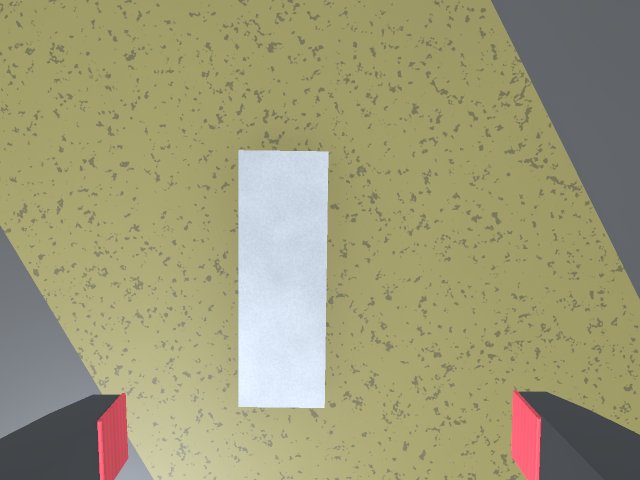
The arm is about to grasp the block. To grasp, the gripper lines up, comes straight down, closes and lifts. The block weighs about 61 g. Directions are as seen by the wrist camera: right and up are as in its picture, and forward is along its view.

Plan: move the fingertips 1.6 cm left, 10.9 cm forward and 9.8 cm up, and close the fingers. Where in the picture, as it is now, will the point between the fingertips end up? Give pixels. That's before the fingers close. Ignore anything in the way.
[281, 110]

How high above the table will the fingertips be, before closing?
0.6 cm

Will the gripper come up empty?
Yes

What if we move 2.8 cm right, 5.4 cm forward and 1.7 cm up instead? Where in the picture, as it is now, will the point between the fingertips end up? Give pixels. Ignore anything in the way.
[406, 322]

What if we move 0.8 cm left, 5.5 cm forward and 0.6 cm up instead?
[296, 357]

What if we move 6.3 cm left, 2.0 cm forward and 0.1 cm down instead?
[85, 408]

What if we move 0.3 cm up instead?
[319, 412]

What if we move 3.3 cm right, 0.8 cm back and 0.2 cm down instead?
[466, 443]

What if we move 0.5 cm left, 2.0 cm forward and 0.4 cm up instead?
[302, 385]

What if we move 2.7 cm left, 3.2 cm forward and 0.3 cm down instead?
[228, 400]
